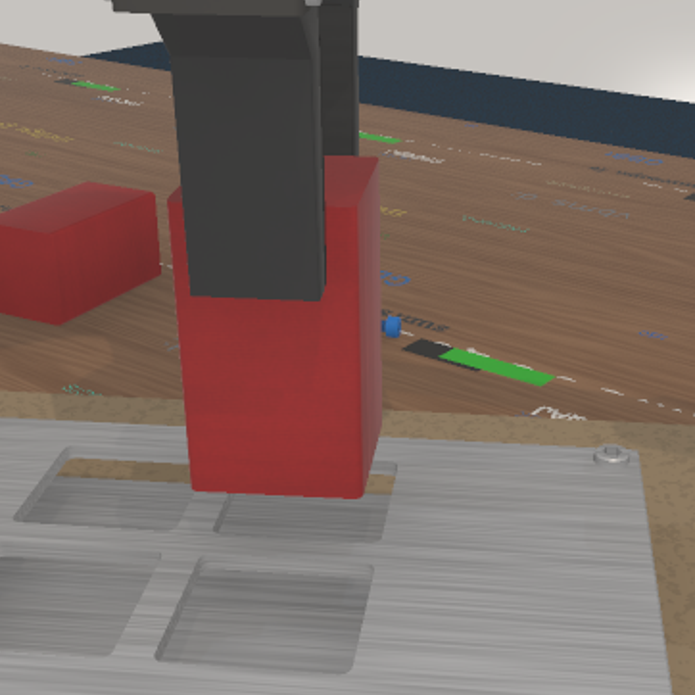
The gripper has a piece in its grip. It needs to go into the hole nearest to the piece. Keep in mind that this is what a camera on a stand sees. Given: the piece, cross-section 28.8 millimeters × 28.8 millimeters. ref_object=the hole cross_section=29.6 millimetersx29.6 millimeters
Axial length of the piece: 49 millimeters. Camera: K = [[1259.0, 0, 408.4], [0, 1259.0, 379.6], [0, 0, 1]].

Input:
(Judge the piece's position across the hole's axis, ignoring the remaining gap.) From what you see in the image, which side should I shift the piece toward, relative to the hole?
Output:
The right
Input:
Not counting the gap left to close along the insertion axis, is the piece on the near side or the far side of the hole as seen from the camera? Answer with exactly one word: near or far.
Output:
near
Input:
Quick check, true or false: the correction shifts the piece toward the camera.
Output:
False
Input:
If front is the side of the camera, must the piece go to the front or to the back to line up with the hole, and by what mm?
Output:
To the back, 5.3 mm.
